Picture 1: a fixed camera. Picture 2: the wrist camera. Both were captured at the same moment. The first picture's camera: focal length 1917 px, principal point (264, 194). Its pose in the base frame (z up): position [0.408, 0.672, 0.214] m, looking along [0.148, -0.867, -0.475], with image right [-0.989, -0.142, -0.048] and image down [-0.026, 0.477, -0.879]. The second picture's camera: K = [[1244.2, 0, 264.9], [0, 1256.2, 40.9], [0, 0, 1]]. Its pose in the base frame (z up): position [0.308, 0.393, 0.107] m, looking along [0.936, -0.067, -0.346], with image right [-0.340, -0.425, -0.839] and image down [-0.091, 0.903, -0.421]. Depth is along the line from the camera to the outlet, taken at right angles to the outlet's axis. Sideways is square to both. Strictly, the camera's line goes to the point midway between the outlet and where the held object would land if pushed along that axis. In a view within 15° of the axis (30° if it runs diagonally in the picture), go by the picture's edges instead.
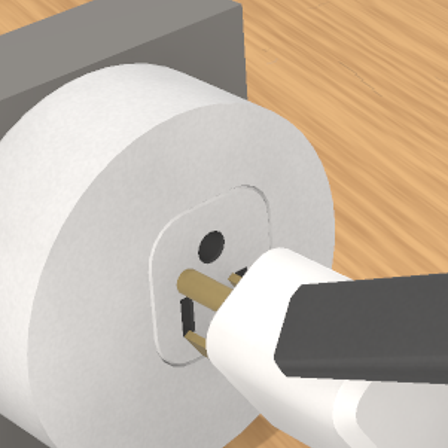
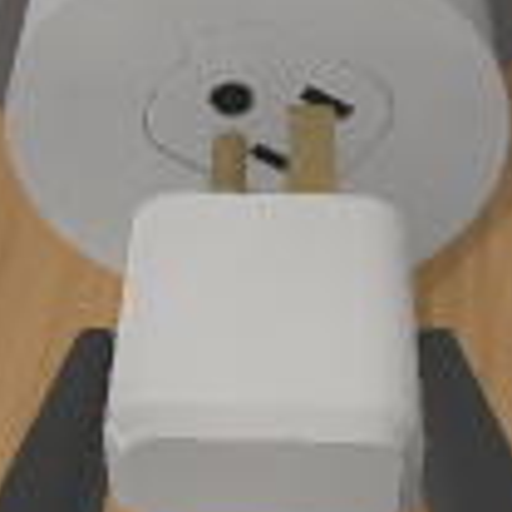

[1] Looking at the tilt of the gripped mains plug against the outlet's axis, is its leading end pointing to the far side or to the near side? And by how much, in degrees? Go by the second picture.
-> far side, 0.4°
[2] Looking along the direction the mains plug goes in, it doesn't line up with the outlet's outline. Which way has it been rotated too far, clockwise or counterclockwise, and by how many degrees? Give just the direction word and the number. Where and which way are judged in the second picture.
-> counterclockwise 33.0
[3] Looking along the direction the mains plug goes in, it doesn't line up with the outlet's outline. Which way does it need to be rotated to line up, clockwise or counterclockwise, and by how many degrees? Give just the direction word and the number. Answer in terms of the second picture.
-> clockwise 33.0
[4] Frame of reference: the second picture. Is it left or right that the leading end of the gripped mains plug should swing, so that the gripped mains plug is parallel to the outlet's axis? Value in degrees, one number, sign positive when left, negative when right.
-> 1.2
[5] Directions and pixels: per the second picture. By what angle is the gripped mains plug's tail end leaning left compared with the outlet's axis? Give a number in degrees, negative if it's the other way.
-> 1.2
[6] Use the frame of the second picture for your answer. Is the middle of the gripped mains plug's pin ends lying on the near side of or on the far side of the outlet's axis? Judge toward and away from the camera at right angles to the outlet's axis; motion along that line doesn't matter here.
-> far side
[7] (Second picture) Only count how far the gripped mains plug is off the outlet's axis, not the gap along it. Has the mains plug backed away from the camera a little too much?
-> Yes
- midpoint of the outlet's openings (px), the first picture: (213, 276)
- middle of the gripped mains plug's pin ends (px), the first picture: (201, 297)
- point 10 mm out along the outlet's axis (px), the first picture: (252, 296)
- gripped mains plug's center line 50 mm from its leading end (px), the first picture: (409, 407)
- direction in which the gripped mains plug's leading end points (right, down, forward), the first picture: [-0.67, -0.30, 0.68]
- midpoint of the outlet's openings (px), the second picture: (268, 117)
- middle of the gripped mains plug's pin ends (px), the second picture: (273, 141)
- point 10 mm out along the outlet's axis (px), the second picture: (268, 170)
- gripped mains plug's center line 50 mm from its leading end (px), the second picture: (263, 469)
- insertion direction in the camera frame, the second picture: [0.00, -0.64, 0.77]
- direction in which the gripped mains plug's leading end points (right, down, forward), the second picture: [0.03, -0.63, 0.77]
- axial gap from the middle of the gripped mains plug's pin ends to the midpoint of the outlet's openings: 0.3 mm
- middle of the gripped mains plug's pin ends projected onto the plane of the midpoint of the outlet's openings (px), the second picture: (273, 139)
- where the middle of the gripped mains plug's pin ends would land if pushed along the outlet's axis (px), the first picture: (200, 297)
